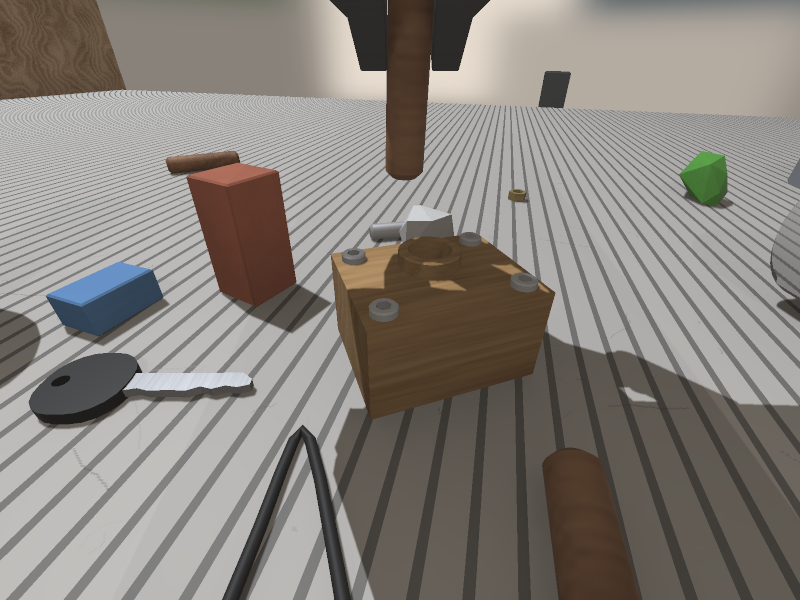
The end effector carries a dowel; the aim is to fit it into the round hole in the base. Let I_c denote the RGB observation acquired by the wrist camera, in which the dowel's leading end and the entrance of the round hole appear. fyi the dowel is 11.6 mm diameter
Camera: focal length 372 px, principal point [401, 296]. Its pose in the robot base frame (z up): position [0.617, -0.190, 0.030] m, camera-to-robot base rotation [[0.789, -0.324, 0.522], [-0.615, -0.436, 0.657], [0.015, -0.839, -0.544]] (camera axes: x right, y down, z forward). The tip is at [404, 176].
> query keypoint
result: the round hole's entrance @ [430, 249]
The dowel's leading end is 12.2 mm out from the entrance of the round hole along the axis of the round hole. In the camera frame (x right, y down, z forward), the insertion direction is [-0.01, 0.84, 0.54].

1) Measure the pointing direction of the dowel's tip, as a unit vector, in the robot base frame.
[-0.02, 0.02, -1.00]
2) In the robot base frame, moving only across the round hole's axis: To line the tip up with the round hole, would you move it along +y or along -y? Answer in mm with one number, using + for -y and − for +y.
+25
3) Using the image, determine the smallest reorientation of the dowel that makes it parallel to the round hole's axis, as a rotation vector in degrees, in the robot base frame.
[-1, -1, 0]
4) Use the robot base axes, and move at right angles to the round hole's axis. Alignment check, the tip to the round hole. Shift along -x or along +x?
-x
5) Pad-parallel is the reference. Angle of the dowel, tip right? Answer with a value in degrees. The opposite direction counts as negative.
-2
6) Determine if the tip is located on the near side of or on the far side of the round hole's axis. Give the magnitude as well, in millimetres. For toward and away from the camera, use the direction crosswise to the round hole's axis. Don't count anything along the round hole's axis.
26 mm to the far side
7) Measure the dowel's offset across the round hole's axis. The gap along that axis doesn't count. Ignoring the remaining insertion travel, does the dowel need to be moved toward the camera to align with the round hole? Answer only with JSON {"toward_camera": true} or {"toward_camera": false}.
{"toward_camera": true}
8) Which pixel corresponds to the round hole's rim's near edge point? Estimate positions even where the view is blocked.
[430, 259]
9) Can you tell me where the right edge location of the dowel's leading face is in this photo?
[416, 177]
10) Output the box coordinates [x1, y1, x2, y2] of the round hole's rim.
[407, 239, 452, 259]
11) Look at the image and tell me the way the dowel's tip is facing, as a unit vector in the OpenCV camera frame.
[-0.04, 0.84, 0.55]
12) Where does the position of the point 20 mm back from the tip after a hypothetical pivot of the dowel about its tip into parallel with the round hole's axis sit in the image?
[405, 105]
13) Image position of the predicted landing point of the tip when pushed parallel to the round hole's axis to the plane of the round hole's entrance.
[403, 214]
